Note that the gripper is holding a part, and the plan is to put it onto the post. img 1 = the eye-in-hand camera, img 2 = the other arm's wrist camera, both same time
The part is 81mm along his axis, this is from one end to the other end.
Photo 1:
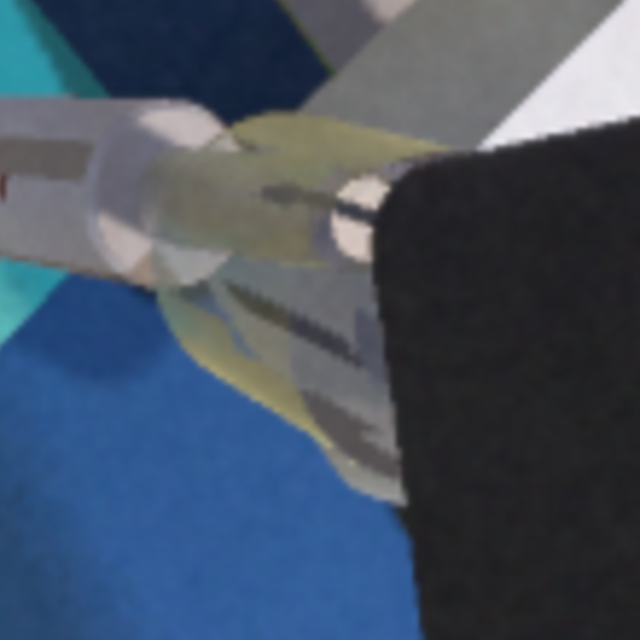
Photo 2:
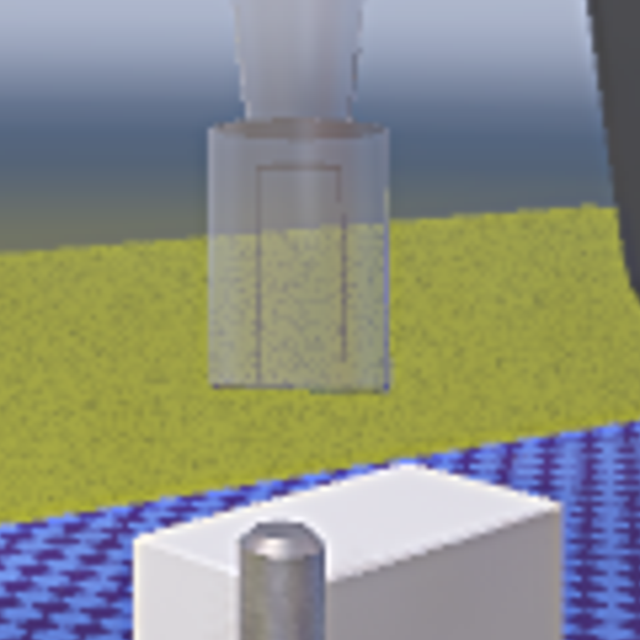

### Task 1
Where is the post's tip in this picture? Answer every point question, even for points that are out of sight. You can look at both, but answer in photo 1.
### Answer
x=366, y=218
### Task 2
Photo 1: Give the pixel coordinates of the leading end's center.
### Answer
x=283, y=252
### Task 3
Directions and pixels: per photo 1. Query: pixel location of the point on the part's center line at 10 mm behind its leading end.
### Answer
x=354, y=281
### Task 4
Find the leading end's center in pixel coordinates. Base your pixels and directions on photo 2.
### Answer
x=299, y=389
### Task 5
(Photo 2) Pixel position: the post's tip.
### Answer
x=282, y=530
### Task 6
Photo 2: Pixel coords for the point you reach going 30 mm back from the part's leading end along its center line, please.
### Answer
x=298, y=15
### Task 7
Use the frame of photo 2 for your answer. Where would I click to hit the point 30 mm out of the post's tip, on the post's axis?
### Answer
x=284, y=120
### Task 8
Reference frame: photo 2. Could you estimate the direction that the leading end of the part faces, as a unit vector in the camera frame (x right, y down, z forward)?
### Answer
[-0.02, 0.97, -0.22]
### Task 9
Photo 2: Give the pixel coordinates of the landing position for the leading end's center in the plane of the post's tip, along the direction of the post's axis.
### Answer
x=299, y=491
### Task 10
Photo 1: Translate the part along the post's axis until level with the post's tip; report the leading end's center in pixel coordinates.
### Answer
x=207, y=240
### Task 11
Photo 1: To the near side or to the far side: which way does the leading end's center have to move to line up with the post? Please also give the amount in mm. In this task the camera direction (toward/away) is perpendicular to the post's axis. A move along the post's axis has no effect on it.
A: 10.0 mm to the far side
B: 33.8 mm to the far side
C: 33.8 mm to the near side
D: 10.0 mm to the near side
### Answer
A
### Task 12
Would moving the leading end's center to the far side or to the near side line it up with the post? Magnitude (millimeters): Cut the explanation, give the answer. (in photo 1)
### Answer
far side, 10.0 mm
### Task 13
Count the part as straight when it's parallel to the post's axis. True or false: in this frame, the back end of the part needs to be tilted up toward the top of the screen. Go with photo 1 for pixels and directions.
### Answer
True
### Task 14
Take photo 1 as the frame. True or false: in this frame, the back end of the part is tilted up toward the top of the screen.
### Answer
False
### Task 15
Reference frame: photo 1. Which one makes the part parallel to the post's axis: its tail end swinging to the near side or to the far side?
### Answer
far side
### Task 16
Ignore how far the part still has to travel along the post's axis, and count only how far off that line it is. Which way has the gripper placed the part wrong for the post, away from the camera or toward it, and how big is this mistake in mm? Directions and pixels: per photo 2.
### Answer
Away from the camera, 10.2 mm.
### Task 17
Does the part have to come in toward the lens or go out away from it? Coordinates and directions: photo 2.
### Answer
in
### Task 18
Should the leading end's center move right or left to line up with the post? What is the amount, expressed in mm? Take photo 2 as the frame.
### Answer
left, 1.3 mm
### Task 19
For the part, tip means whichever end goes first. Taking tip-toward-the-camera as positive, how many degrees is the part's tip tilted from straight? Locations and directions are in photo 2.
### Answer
12 degrees
